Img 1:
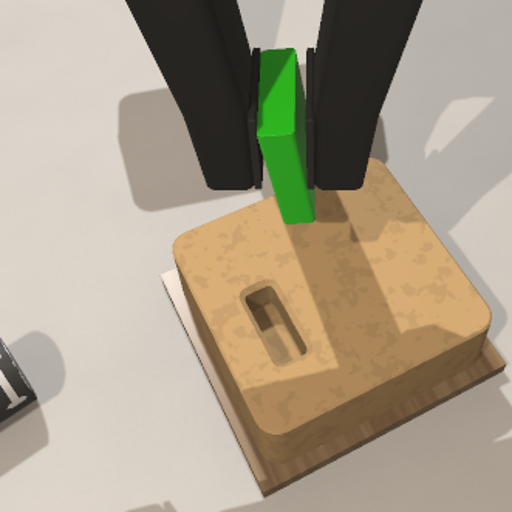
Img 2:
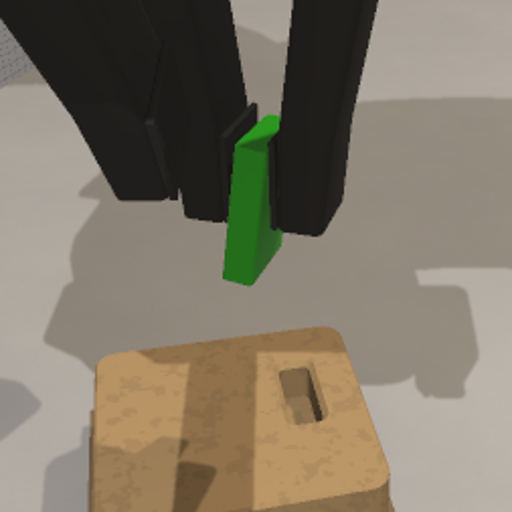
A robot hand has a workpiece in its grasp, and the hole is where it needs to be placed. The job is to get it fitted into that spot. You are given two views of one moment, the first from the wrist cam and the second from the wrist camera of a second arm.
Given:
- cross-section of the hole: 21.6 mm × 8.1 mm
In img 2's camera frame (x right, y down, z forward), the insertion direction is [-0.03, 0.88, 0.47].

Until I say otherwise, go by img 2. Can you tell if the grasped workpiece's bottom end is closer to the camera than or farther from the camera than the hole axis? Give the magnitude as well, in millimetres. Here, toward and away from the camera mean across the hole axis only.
7 mm closer

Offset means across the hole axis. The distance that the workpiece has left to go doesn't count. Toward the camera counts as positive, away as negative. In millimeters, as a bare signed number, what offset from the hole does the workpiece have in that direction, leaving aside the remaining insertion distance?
7

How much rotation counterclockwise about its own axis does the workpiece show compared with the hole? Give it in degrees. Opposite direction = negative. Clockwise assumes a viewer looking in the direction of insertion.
-28

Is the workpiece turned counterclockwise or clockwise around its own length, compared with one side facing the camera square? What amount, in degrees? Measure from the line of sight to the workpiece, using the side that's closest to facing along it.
17 deg clockwise

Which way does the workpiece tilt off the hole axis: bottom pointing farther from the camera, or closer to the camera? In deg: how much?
1 deg closer
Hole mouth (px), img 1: (275, 321)
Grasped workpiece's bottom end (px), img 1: (299, 182)
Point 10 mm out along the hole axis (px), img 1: (273, 301)
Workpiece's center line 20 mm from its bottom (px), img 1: (285, 126)
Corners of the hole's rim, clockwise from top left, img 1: (242, 294), (270, 281), (309, 349), (279, 364)
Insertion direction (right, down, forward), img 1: [0.00, 0.60, 0.80]
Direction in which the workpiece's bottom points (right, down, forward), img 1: [0.12, 0.54, 0.83]
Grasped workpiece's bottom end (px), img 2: (253, 261)
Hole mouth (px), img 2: (300, 390)
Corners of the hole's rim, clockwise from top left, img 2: (277, 366), (307, 362), (324, 416), (291, 422)
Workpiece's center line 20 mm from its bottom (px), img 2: (261, 180)
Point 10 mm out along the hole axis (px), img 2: (299, 359)
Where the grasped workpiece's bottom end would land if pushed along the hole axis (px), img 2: (260, 413)
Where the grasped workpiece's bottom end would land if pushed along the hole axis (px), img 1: (303, 284)
